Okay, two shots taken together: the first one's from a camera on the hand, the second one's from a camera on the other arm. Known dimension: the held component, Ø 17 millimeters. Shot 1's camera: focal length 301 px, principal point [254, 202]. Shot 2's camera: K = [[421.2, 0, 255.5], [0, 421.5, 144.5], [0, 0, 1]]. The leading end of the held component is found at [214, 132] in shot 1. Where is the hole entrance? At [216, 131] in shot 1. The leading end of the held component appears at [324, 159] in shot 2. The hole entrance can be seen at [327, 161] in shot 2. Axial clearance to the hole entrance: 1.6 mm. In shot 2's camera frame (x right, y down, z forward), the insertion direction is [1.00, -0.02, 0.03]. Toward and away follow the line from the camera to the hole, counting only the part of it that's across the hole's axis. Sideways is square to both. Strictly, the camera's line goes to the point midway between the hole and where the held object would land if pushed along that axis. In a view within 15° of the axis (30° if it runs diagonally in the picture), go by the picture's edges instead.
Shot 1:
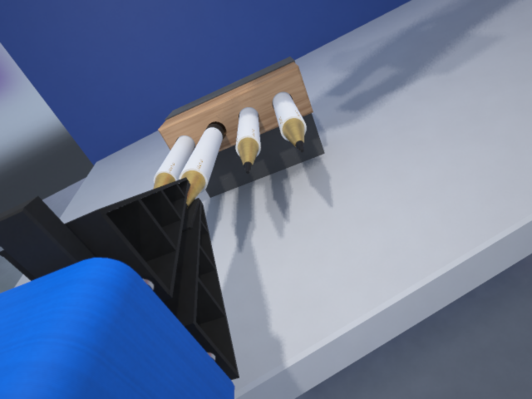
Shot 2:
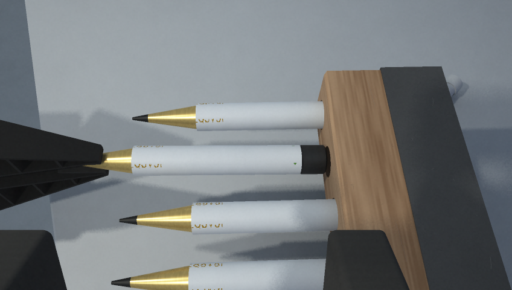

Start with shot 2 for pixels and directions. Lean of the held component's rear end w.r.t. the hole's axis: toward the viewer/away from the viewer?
Toward

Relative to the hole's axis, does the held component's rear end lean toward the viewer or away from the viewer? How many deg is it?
Toward, 2.5°

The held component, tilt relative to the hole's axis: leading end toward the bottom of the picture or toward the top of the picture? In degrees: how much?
Down, 0.9°

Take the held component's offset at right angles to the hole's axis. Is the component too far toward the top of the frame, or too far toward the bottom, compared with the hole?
Too far toward the top

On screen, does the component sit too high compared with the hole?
Yes
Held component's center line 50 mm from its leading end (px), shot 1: [207, 150]
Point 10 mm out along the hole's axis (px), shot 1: [215, 134]
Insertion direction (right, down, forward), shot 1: [-0.01, -0.51, 0.86]
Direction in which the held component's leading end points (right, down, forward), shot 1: [0.00, -0.47, 0.88]
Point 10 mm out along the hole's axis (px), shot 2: [310, 162]
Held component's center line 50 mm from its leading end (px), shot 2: [238, 160]
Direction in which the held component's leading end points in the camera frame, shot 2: [1.00, 0.00, 0.07]
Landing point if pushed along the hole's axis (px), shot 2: [327, 159]
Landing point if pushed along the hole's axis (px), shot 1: [214, 132]

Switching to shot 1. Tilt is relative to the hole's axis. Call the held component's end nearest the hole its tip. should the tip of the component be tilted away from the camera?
no

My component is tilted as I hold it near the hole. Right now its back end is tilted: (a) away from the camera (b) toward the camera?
b
